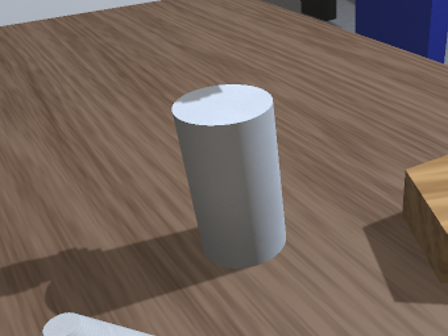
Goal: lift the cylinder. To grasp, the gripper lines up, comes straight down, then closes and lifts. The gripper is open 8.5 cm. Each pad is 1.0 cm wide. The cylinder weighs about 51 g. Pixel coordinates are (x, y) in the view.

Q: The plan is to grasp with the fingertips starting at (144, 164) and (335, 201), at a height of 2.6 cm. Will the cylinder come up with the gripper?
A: Yes.
